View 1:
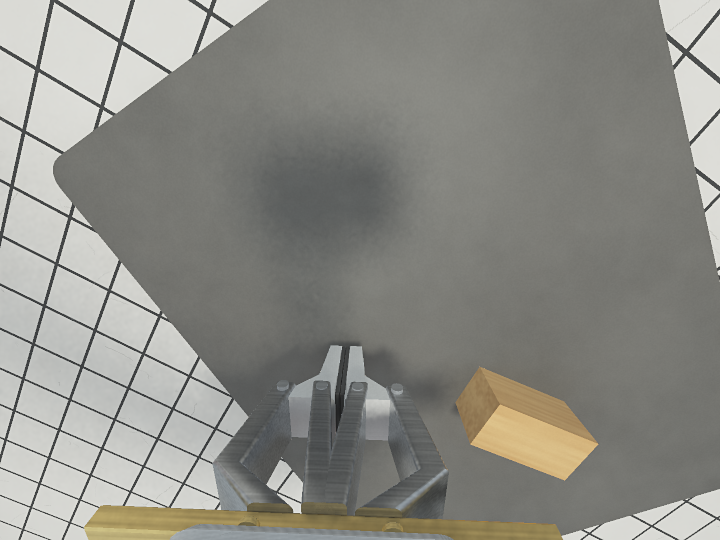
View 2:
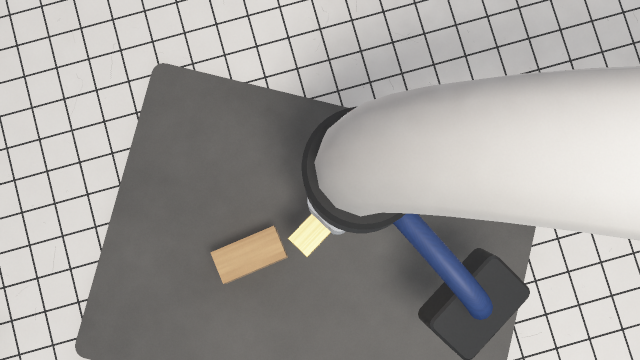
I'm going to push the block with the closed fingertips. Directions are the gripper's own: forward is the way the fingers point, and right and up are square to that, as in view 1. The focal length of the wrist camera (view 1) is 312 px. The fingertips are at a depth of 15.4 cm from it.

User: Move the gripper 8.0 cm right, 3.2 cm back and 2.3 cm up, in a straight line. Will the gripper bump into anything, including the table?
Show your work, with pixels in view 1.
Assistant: Path of the gripper's tip: [346, 363] to [559, 370]
Height above the table: 0.6 cm to 3.9 cm
Nothing is in the way.
Answer: No

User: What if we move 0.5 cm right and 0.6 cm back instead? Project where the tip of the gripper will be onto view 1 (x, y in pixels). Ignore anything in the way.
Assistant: [356, 371]

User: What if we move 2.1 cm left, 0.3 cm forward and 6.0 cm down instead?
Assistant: [309, 449]

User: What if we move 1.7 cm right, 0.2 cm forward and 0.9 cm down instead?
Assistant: [380, 375]
